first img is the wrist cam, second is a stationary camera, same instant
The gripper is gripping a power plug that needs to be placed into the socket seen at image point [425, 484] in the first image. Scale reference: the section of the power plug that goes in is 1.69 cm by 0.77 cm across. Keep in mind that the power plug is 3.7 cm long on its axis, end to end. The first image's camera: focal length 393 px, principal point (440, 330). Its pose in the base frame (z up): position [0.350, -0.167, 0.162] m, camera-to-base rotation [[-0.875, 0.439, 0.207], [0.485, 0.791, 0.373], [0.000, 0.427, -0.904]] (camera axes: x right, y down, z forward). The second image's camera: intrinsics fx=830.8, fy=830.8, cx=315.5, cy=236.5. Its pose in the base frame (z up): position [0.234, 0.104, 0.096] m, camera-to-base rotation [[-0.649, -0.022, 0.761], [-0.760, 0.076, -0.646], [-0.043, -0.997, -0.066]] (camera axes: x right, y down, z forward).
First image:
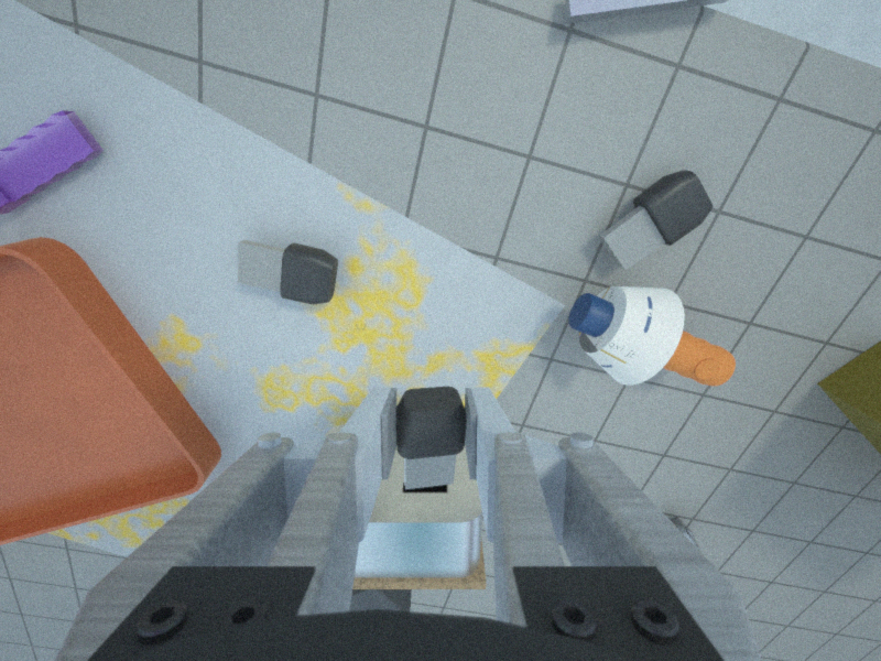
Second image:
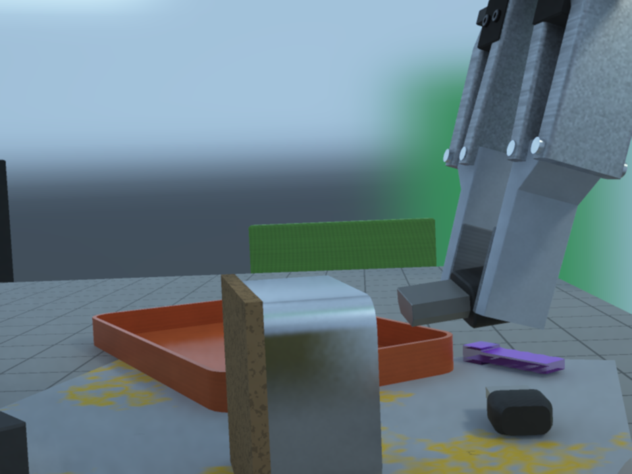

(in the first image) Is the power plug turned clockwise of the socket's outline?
No.
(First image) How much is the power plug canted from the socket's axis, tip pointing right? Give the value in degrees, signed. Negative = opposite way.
-3
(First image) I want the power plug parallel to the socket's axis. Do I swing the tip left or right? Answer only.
right
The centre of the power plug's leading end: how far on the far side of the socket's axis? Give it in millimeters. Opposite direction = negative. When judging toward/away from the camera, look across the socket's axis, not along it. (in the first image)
-11
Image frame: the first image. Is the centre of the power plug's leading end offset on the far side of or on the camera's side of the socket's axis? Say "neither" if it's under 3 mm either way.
camera's side
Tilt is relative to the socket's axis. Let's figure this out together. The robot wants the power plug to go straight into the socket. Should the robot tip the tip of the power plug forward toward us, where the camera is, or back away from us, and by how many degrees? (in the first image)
Forward toward us, 5 degrees.
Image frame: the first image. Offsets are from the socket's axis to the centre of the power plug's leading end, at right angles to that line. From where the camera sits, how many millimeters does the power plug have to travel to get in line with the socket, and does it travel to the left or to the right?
1 mm, to the left
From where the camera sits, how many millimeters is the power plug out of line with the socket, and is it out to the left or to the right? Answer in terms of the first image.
1 mm, to the right
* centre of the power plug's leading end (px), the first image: (428, 477)
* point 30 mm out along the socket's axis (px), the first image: (423, 423)
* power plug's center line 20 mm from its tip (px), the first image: (430, 437)
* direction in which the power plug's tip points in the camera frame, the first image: [-0.05, 0.86, 0.51]
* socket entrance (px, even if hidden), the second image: (358, 346)
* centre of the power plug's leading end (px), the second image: (405, 308)
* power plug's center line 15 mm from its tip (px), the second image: (453, 300)
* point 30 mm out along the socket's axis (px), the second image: (453, 338)
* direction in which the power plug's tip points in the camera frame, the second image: [-0.98, 0.14, -0.14]
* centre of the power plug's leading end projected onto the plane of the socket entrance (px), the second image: (358, 311)
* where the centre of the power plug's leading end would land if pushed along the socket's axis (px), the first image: (428, 507)
